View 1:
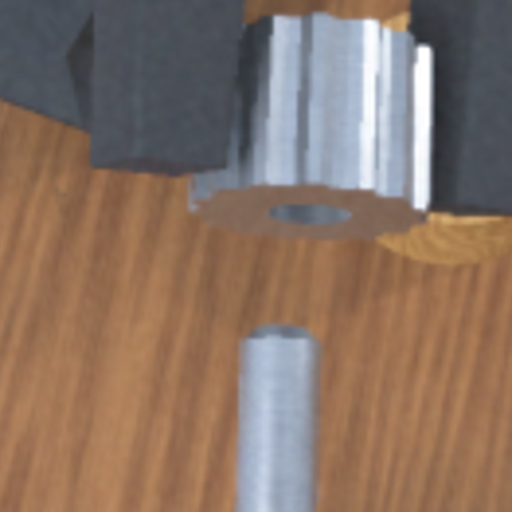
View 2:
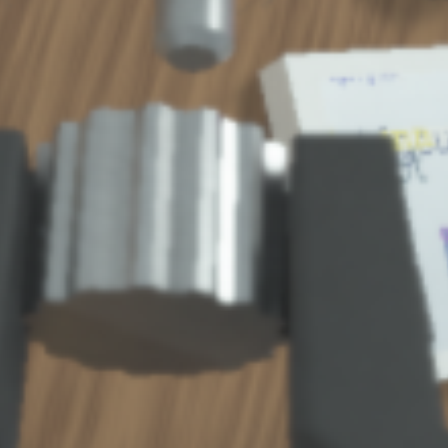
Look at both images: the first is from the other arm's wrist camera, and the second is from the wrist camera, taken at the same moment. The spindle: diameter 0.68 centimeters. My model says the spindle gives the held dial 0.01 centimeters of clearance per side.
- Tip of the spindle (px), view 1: [281, 329]
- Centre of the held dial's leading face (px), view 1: [309, 214]
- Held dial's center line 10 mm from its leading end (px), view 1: [313, 103]
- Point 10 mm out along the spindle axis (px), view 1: [285, 212]
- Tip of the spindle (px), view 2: [192, 59]
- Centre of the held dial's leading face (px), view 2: [162, 167]
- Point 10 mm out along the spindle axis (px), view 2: [189, 165]
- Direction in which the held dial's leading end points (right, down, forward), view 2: [0.03, -0.89, 0.46]
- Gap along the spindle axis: 10.1 mm
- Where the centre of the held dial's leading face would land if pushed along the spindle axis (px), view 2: [166, 59]
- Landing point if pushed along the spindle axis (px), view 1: [305, 331]

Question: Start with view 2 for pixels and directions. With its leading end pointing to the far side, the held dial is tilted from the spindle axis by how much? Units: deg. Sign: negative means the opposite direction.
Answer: 0

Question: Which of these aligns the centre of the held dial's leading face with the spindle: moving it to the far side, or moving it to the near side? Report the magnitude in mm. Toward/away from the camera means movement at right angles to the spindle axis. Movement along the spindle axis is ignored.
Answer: Near side, 0.1 mm

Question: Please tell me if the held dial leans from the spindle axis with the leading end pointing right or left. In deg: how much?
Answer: 0°

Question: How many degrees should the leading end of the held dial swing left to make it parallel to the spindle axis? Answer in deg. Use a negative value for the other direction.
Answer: 0
